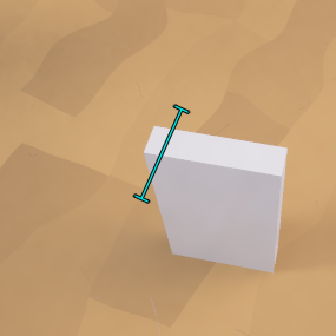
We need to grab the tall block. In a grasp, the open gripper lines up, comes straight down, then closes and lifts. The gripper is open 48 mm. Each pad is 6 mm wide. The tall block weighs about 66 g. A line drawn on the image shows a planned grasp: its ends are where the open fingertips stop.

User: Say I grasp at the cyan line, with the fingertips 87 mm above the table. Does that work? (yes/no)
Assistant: yes
